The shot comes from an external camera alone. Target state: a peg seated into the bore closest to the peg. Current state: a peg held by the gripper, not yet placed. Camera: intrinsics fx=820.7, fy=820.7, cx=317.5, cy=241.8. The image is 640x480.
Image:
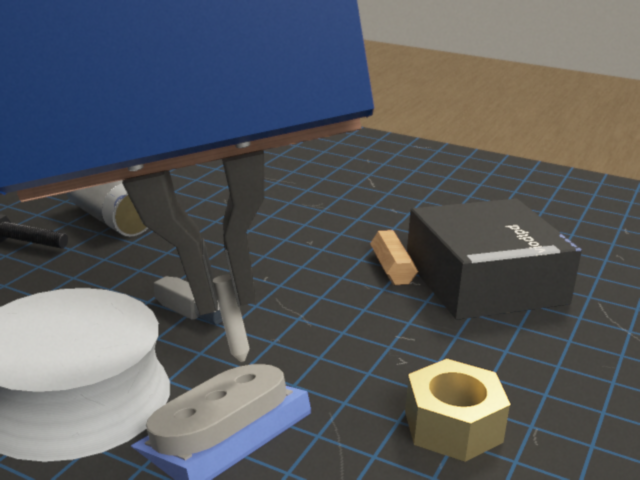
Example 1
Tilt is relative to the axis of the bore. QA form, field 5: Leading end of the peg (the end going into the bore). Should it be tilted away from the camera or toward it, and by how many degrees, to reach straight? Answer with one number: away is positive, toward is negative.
-4.9°
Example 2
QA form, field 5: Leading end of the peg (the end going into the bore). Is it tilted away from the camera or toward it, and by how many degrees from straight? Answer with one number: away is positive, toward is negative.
4.9°
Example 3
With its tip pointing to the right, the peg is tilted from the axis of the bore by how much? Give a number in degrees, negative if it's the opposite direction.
1.3
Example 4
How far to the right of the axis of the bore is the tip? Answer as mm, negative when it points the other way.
0.3
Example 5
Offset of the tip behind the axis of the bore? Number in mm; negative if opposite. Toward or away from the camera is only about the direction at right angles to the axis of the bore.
1.4
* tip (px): [242, 360]
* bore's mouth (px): [245, 378]
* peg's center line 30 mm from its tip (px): [224, 286]
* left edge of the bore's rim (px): [235, 380]
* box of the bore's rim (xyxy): [235, 373, 255, 382]
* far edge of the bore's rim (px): [244, 374]
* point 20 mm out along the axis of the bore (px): [234, 327]
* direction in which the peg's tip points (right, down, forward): [0.18, 0.92, 0.35]
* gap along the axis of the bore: 6.5 mm
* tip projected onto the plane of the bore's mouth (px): [245, 376]
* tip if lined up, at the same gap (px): [241, 362]
